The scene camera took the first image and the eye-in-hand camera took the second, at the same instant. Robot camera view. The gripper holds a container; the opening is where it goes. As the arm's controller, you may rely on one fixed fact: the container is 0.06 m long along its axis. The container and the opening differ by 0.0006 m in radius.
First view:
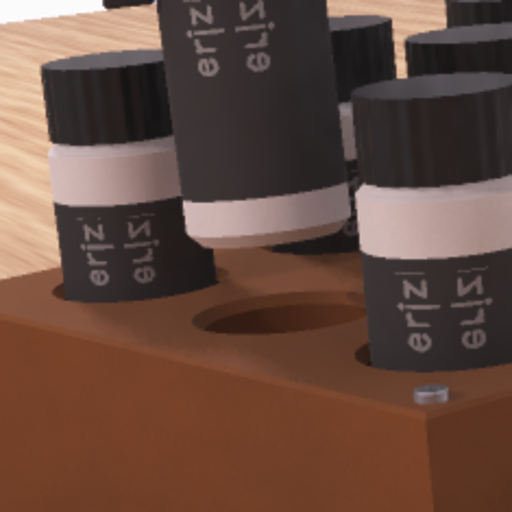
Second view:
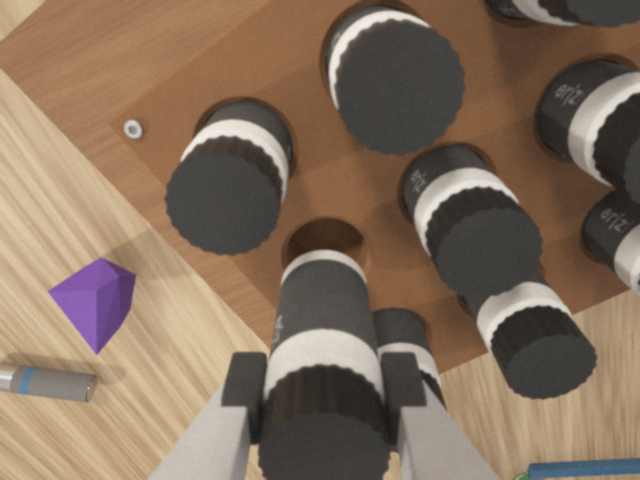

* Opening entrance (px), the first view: [287, 311]
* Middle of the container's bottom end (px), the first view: [270, 236]
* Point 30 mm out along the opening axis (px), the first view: [266, 117]
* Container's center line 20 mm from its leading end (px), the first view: [254, 104]
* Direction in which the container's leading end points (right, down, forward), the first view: [0.11, 0.96, 0.25]
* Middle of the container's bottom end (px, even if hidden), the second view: [323, 284]
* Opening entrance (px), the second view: [327, 256]
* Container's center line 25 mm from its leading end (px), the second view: [323, 337]
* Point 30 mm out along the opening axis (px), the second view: [330, 317]
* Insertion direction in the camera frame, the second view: [-0.02, -0.50, 0.87]
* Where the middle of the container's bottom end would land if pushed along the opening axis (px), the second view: [323, 262]
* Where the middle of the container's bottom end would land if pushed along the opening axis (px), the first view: [279, 315]

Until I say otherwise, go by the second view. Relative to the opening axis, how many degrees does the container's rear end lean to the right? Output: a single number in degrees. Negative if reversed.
-0.9

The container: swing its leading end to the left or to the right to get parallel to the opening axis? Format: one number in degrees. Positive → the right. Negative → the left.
-0.9

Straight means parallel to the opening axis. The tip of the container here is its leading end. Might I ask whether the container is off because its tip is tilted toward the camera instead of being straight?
No

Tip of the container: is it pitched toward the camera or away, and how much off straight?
Away, 3.9°

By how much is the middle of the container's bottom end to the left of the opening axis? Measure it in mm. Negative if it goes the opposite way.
+1.4

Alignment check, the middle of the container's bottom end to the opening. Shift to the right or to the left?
Right

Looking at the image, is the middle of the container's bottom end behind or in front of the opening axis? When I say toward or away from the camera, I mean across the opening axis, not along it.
Behind

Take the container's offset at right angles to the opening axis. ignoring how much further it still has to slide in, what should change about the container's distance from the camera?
make it closer

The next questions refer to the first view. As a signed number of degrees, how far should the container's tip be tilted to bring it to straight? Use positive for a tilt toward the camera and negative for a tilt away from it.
-3.8°
